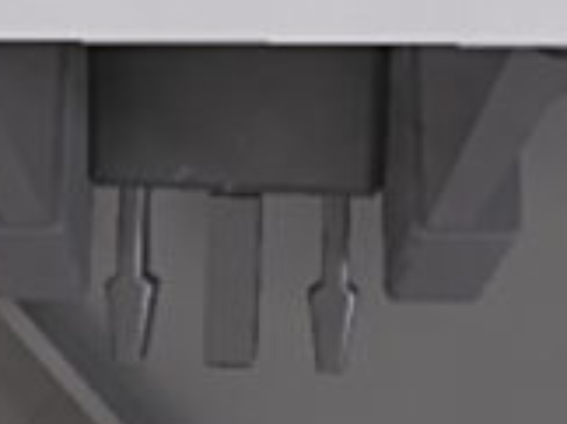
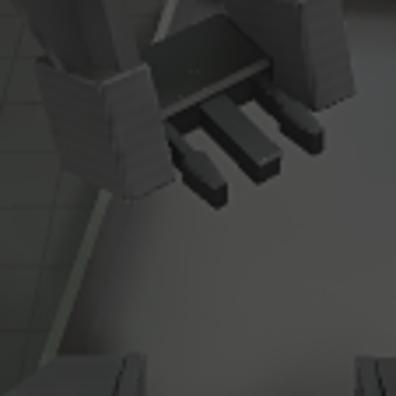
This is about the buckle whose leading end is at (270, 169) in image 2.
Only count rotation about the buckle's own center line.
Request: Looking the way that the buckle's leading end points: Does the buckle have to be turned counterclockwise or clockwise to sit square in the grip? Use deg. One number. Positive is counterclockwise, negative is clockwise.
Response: 6
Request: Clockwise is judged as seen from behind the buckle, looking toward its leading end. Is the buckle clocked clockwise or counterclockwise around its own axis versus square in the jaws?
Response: clockwise
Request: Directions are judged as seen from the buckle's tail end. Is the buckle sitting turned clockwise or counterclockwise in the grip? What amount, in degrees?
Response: clockwise, 6°
